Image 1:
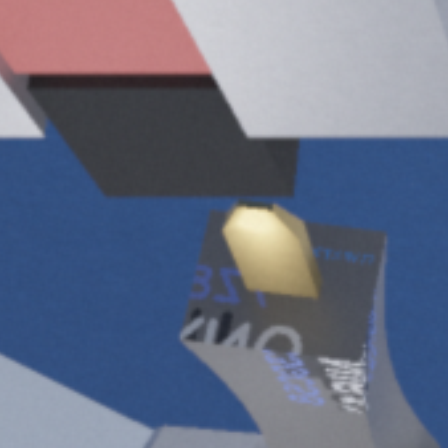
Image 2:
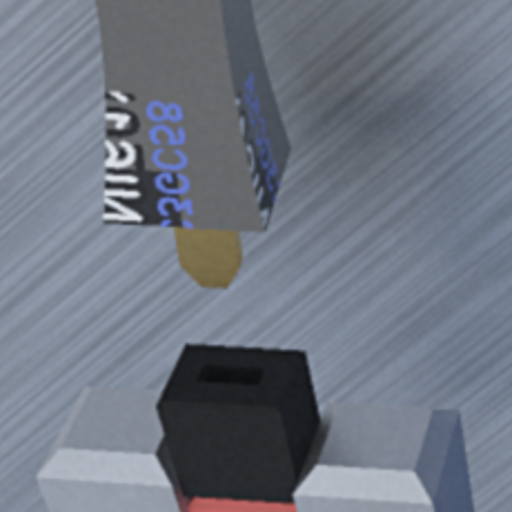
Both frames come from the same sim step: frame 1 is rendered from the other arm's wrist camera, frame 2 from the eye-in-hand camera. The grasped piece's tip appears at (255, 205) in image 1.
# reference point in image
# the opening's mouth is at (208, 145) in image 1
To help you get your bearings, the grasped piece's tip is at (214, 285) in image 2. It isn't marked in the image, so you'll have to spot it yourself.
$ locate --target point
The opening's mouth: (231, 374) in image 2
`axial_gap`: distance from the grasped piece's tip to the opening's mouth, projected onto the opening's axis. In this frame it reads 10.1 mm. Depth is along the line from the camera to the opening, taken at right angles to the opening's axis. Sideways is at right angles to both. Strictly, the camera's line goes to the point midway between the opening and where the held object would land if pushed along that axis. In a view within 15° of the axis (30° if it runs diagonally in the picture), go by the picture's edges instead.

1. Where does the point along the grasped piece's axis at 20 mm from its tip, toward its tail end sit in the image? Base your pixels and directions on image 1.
(302, 331)
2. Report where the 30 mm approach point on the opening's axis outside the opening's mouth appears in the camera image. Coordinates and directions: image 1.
(326, 343)
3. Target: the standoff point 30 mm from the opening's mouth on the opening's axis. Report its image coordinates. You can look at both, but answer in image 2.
(163, 116)
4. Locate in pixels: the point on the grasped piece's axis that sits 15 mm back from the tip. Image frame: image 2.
(196, 157)
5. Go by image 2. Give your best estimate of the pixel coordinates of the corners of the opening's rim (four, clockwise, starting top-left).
(203, 364), (266, 367), (258, 385), (195, 381)
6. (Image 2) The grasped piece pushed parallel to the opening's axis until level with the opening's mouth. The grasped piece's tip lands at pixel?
(235, 365)
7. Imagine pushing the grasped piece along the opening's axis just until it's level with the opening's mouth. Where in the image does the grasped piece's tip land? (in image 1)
(210, 128)
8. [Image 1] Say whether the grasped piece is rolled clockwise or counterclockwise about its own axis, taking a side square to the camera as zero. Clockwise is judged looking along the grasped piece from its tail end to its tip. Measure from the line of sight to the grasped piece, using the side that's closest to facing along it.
Counterclockwise
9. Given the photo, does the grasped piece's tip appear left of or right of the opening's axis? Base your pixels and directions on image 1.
Right
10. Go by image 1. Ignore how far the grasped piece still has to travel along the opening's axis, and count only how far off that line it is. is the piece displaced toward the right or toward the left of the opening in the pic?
toward the right
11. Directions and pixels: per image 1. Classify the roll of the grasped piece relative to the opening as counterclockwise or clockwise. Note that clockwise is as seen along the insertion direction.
Counterclockwise
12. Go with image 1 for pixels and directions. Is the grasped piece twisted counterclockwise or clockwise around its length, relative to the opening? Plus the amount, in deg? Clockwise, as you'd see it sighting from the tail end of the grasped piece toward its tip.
5° counterclockwise
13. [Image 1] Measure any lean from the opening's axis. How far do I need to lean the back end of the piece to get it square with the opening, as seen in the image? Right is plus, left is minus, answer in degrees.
5°
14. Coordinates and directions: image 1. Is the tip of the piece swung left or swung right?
It's swung right.
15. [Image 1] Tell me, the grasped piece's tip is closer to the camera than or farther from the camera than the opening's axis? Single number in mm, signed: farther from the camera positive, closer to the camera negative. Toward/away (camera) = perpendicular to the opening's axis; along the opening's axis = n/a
1.0
